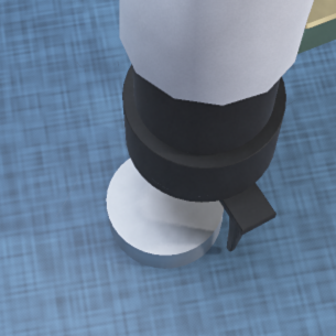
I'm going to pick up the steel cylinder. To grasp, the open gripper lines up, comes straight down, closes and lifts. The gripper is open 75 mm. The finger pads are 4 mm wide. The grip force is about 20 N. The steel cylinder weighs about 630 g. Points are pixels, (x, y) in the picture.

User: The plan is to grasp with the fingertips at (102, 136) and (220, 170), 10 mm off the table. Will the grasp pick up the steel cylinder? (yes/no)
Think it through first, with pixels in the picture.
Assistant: Way in: clear.
The fingers overlap it by 12 mm from their tips.
They only catch its edge, so the first finger pushes it aside.
Answer: no
